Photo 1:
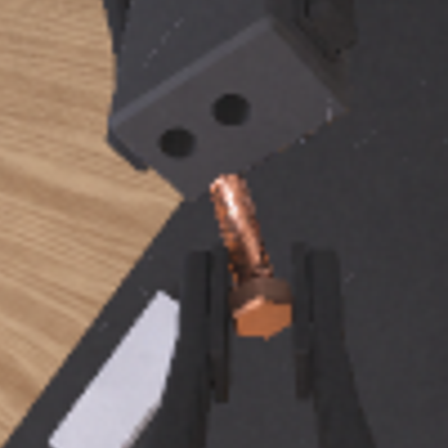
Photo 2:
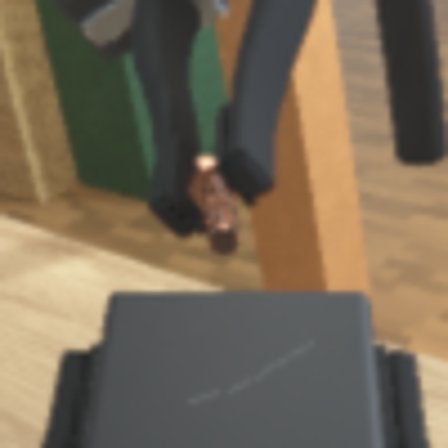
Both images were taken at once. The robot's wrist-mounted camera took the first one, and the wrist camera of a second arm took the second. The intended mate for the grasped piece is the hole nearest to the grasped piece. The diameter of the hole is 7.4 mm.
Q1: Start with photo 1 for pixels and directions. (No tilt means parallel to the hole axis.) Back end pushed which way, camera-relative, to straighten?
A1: Toward the camera.
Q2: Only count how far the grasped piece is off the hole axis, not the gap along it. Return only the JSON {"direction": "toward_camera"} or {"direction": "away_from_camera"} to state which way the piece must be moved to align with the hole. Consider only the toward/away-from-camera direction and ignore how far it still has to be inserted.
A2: {"direction": "away_from_camera"}
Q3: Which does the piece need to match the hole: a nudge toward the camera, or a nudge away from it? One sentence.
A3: It needs a nudge away from the camera.
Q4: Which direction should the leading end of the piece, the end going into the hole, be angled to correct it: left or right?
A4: right
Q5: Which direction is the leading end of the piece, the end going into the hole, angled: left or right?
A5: left
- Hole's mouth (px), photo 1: (232, 110)
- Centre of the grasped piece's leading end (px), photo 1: (228, 185)
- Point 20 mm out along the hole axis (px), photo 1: (228, 182)
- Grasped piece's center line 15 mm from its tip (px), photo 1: (247, 255)
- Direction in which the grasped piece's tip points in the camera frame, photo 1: [-0.22, -0.70, 0.68]
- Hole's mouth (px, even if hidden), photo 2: (227, 340)
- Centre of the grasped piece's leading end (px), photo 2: (224, 240)
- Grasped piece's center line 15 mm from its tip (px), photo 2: (219, 205)
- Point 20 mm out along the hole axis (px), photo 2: (231, 259)
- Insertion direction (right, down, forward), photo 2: [0.00, 0.62, -0.78]
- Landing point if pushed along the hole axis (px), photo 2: (219, 333)
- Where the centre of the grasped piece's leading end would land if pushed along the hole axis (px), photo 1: (232, 101)
